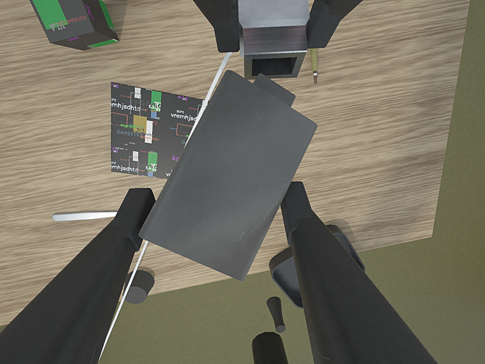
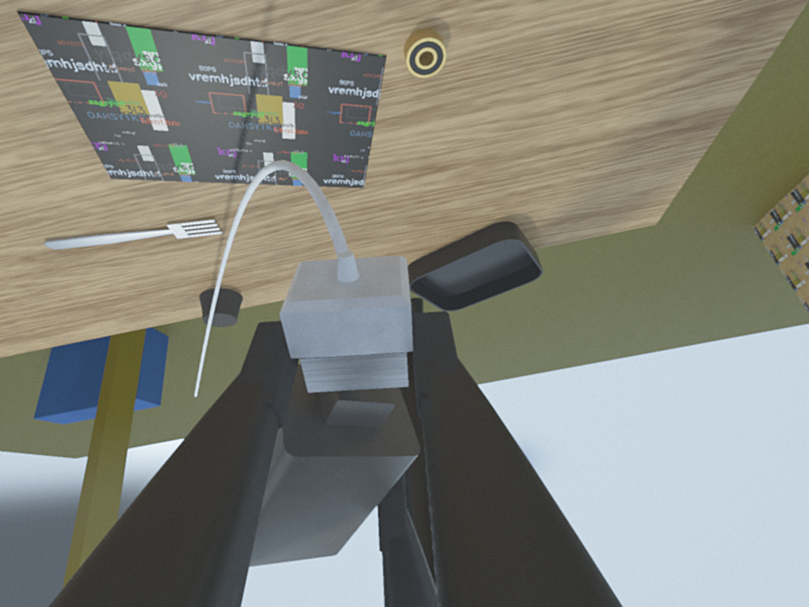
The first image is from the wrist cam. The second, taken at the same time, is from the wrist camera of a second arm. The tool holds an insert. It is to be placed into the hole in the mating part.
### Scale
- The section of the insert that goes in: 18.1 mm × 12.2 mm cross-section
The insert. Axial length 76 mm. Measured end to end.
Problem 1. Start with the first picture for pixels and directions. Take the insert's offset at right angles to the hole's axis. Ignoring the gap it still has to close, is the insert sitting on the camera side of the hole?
No
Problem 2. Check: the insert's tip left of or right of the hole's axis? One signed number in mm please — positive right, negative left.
-0.5
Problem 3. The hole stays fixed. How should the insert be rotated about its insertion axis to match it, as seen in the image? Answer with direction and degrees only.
counterclockwise 15.9 degrees
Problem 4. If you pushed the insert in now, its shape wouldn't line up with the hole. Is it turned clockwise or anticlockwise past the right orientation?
It's turned clockwise past it.
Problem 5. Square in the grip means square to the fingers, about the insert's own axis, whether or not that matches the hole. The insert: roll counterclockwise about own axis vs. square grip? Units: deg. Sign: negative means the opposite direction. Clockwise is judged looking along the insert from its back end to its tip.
-15.7
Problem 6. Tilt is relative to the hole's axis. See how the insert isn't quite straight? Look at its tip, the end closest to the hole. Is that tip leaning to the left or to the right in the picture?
Right
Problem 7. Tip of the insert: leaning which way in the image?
Right
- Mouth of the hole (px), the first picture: (273, 67)
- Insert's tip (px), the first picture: (273, 89)
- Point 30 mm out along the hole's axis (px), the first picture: (277, 133)
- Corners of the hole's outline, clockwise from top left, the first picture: (252, 59), (297, 57), (291, 74), (251, 76)
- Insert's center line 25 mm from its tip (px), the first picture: (248, 139)
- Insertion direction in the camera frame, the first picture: [-0.04, -0.99, 0.14]
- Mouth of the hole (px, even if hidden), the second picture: (360, 364)
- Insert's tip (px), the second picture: (363, 385)
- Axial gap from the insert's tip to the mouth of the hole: 9.4 mm
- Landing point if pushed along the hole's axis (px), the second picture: (359, 361)
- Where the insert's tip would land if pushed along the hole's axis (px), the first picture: (272, 69)
